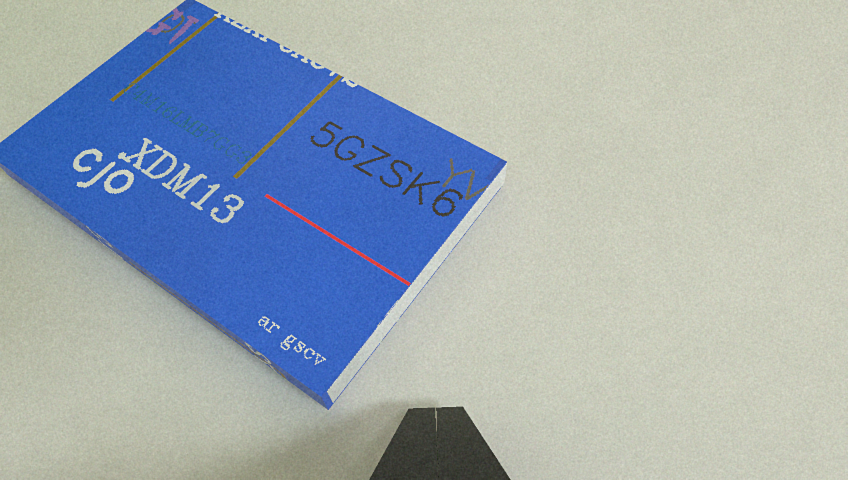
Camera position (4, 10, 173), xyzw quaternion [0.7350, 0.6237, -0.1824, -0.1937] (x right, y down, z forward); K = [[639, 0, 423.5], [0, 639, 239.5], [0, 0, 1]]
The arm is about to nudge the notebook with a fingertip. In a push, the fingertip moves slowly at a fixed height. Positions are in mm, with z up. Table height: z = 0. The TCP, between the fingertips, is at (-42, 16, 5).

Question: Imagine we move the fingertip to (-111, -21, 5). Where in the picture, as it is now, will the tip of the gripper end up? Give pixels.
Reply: (283, 220)

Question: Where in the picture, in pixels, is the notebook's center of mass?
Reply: (247, 168)

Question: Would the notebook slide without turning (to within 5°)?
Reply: Yes.

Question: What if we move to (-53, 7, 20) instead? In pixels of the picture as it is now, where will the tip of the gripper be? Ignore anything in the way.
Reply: (392, 361)
